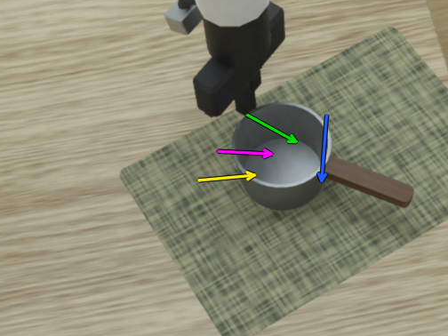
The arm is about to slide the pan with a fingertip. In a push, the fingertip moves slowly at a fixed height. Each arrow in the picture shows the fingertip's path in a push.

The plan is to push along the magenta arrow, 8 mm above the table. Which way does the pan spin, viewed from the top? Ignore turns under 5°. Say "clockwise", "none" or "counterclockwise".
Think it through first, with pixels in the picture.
The push goes from (218, 151) to (271, 153).
In the picture, it goes mostly right.
The center of mass is at (287, 163). Projected to the push's height, it's at (288, 172).
The push's line passes above the center of mass.
Pushing right, above the center of mass, turns it clockwise.
Answer: clockwise
